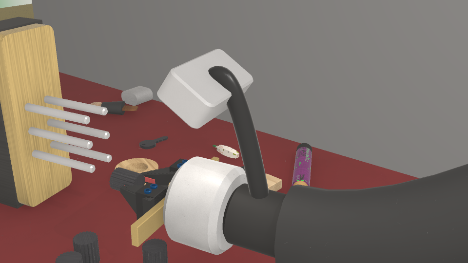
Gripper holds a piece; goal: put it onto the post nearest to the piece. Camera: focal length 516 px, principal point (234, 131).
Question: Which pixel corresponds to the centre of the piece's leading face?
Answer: (116, 178)

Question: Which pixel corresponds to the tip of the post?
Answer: (93, 169)

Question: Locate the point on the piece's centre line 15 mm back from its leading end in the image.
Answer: (131, 182)

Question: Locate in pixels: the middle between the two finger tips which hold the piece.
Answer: (131, 182)

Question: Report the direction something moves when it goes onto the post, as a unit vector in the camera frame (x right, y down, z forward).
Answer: [-0.90, -0.18, 0.40]

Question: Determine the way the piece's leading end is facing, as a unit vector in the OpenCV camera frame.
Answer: [-0.91, -0.23, 0.35]

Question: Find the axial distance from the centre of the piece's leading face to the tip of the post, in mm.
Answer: 25 mm

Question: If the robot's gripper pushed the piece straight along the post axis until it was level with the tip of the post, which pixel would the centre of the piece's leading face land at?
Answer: (93, 171)

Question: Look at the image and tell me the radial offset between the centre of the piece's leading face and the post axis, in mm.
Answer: 2 mm
